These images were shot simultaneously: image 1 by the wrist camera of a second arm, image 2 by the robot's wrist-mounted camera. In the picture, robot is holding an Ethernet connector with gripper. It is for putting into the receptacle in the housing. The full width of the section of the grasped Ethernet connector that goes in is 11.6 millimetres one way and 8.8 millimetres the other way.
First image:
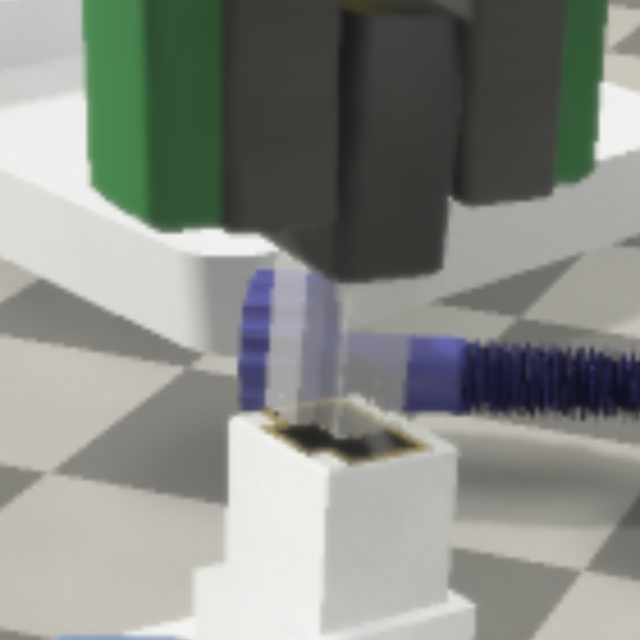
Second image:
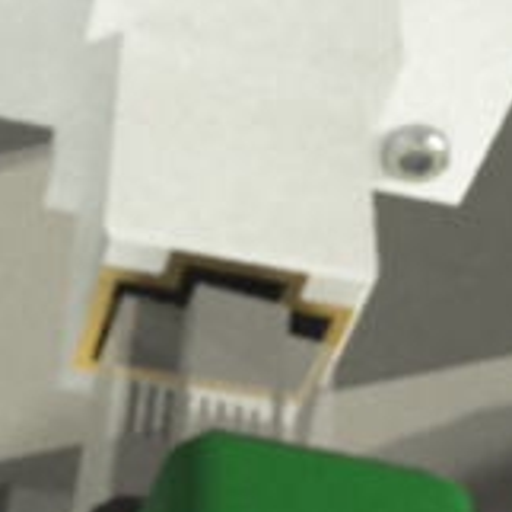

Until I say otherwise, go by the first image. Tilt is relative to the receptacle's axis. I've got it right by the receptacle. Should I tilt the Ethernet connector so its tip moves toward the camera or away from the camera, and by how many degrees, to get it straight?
Tip toward the camera, 2°
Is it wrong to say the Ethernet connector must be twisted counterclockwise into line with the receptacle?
No
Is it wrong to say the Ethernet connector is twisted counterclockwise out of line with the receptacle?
Yes
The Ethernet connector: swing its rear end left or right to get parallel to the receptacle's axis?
left
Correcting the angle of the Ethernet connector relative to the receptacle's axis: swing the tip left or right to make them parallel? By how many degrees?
right, 2°
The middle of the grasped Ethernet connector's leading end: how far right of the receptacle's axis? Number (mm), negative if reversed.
-1.1
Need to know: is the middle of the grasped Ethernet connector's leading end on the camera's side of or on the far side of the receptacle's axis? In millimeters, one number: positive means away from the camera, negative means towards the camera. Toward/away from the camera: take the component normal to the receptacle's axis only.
-1.0
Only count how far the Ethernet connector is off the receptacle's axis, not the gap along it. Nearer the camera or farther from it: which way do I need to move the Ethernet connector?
Farther from it.
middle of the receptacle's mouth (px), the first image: (345, 430)
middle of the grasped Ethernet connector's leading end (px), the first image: (333, 410)
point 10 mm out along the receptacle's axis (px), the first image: (350, 325)
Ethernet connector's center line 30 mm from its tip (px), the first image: (362, 81)
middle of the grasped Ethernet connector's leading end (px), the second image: (213, 354)
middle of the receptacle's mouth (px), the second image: (211, 338)
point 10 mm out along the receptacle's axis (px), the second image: (206, 492)
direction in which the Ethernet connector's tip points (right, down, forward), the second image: [0.05, -0.69, 0.72]
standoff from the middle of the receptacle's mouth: 2.3 mm
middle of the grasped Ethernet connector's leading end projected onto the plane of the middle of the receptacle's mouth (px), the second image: (214, 321)
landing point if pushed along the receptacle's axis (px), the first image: (332, 433)
